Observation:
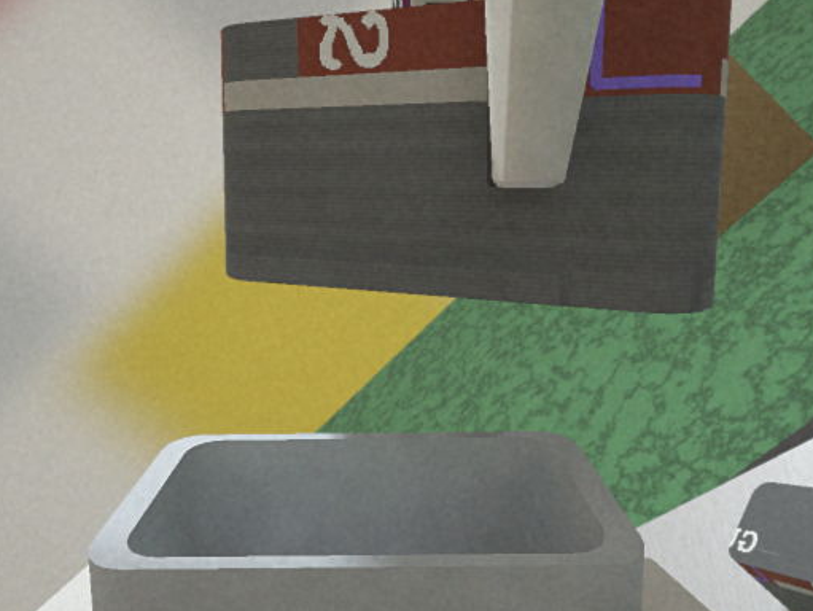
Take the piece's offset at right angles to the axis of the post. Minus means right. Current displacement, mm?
-12.3 mm
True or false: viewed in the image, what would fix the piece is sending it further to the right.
False
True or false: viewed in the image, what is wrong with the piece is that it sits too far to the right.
True
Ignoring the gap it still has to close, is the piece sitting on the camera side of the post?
No
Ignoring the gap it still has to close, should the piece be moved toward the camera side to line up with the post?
Yes
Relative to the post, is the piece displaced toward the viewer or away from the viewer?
Away from the viewer
